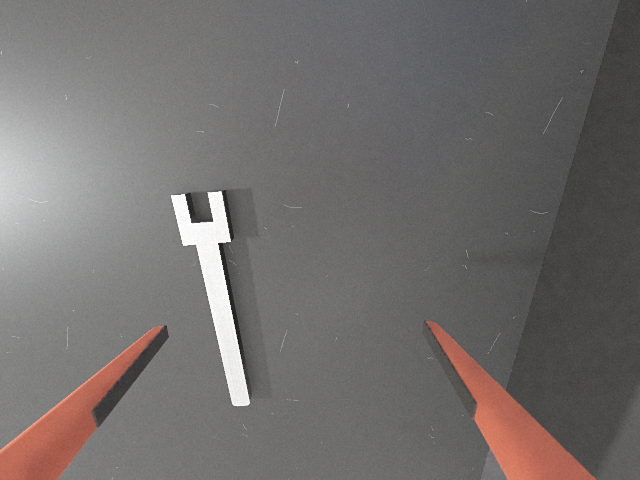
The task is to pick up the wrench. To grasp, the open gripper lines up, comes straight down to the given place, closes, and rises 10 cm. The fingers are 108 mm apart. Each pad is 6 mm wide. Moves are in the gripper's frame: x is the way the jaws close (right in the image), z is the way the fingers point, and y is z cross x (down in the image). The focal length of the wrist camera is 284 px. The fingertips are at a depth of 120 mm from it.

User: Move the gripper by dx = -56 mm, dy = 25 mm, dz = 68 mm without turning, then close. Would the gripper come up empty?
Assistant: No.

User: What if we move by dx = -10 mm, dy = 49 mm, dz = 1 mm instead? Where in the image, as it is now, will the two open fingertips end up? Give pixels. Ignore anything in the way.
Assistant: (167, 416) and (391, 411)

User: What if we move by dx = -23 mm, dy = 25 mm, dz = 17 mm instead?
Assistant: (148, 353) and (361, 349)
